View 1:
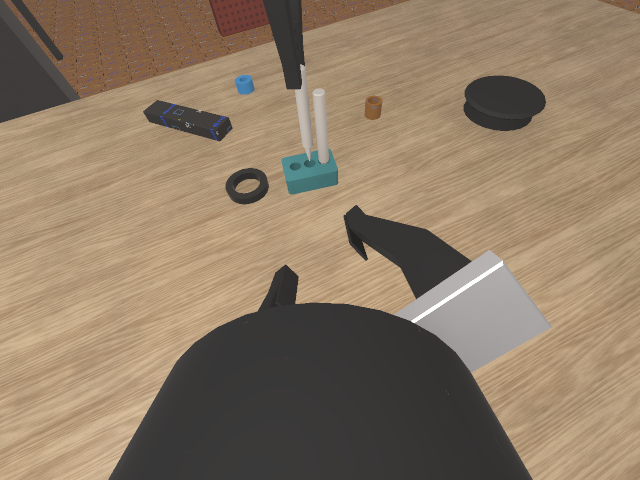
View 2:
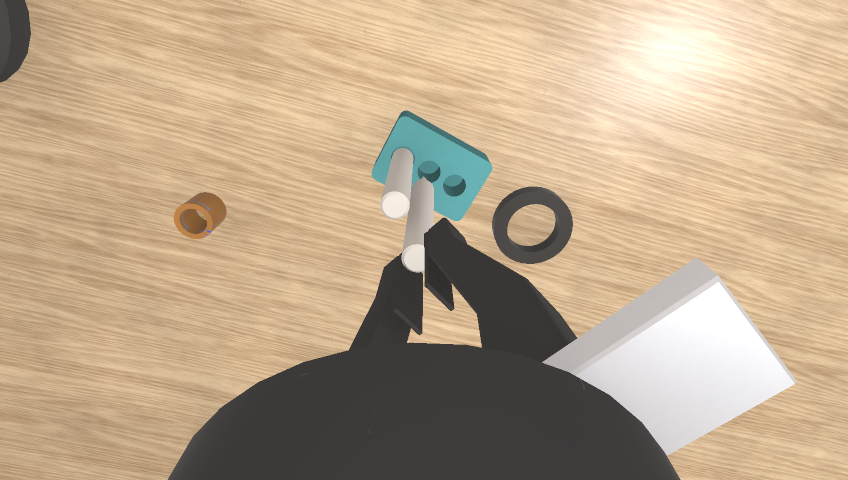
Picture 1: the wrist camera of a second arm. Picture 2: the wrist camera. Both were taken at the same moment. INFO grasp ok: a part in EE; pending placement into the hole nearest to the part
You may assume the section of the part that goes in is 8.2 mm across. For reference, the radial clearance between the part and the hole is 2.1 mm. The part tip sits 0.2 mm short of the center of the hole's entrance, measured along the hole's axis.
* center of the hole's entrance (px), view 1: (309, 163)
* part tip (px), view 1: (309, 160)
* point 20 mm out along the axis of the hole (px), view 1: (307, 148)
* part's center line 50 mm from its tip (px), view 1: (304, 118)
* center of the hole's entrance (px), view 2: (428, 172)
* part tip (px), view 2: (423, 178)
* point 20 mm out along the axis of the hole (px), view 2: (429, 182)
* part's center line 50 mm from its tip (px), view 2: (420, 211)
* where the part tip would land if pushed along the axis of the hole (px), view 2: (423, 178)
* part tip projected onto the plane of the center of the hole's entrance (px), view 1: (309, 160)

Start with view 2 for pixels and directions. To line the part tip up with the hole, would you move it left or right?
right

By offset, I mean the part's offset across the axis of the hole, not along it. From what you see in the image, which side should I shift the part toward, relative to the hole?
The right

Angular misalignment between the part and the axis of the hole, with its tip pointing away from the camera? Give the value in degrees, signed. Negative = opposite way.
-1.3

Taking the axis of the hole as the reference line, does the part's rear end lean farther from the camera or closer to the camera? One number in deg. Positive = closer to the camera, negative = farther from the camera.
-1.3

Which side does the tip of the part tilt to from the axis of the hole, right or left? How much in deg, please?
right, 1.4°

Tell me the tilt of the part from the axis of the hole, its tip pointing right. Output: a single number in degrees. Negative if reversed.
+1.4

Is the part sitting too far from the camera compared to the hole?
Yes

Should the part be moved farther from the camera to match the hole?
No
